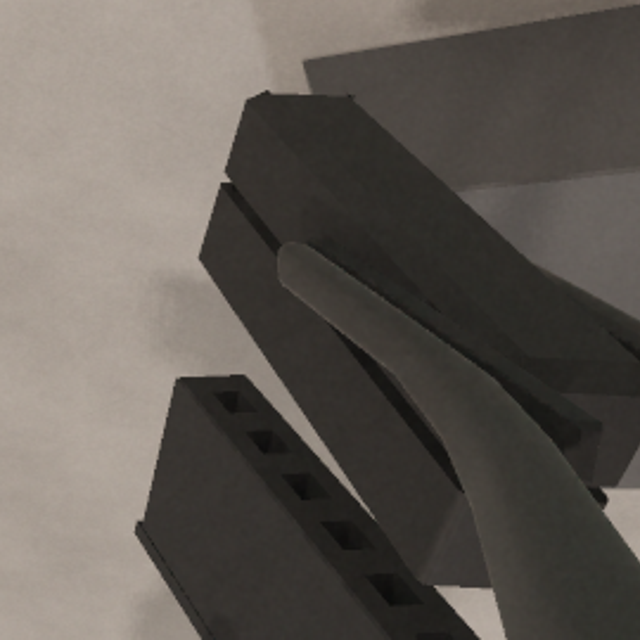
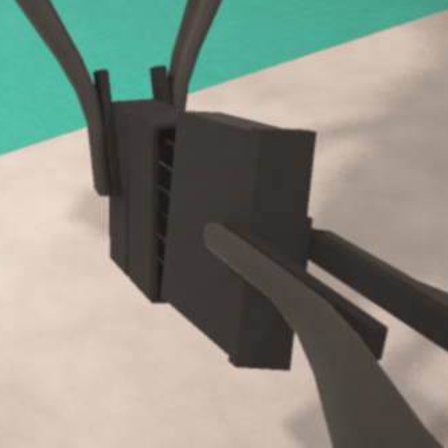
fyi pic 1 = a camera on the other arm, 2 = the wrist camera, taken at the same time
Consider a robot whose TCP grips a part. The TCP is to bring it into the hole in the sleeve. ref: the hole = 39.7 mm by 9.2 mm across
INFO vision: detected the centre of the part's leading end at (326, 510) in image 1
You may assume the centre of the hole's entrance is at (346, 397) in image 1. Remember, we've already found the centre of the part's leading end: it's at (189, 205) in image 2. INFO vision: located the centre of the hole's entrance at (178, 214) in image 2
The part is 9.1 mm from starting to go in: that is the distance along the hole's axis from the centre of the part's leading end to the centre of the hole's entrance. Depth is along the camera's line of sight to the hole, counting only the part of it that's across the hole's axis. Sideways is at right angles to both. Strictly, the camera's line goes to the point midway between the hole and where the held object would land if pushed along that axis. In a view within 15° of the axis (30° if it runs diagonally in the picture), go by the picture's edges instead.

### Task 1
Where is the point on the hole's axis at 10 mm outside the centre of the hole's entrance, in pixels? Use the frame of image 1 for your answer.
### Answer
(318, 468)

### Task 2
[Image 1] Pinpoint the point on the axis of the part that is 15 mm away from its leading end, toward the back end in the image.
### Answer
(293, 619)

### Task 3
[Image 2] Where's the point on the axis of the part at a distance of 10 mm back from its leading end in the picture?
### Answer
(219, 221)

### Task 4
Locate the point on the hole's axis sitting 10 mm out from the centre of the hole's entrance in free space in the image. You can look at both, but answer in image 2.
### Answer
(204, 234)

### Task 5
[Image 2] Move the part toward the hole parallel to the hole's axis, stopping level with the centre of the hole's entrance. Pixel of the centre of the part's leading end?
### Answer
(166, 189)

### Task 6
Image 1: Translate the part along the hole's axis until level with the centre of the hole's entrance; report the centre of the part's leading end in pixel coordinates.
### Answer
(353, 443)

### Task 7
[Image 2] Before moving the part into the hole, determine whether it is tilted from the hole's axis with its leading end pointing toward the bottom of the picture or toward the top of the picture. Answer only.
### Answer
down

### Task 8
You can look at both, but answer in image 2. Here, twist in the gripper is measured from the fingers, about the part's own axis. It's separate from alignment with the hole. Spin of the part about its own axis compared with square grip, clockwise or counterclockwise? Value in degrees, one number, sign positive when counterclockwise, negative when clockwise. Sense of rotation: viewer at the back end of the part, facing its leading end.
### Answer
0

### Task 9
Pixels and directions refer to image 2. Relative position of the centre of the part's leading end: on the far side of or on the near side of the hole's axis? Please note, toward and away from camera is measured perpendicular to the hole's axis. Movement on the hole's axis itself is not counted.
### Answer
near side

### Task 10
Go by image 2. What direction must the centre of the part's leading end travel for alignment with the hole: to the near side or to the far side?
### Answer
far side

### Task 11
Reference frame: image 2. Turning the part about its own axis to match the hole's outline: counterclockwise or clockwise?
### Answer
counterclockwise

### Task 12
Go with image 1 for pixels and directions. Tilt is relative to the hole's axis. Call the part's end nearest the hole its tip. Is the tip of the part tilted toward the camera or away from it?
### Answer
away

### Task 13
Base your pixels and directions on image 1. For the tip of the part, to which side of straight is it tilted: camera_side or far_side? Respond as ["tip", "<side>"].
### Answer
["tip", "far_side"]

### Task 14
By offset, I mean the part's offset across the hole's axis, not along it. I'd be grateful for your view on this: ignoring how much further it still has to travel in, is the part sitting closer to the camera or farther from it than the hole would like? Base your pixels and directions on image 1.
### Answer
closer

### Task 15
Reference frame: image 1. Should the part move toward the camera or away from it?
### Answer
away
